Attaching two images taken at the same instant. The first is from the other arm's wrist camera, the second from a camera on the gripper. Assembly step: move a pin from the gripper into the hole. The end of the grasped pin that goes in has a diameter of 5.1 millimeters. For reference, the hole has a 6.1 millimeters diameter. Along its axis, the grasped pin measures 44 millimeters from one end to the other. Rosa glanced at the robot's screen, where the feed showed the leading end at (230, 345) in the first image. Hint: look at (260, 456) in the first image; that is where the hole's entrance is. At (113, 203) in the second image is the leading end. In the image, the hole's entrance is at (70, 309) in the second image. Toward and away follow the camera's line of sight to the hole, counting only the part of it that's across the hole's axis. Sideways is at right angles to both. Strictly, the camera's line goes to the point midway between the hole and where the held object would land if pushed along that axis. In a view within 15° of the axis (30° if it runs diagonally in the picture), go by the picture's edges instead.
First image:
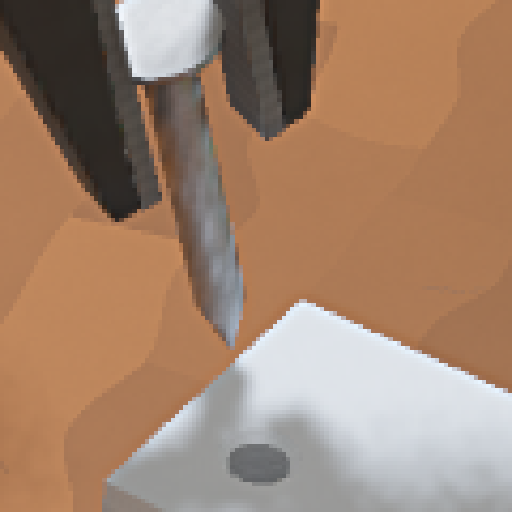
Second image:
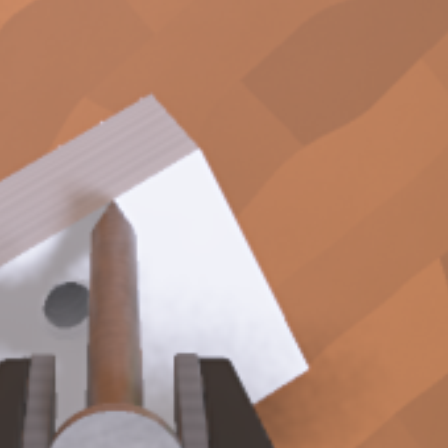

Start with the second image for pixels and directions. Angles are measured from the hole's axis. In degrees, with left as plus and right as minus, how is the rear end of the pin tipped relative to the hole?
+15.3°

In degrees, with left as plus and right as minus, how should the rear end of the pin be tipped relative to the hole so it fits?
-15.3°

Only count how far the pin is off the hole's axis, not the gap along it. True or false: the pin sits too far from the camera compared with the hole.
False

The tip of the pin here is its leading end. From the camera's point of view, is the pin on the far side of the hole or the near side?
The near side
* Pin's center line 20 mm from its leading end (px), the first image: (200, 211)
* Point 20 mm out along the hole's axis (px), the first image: (276, 295)
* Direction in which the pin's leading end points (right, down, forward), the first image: [0.27, 0.60, 0.75]
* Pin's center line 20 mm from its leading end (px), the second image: (114, 301)
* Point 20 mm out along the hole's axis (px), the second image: (116, 408)
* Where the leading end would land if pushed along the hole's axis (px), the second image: (109, 197)
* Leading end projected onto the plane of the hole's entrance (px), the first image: (229, 359)
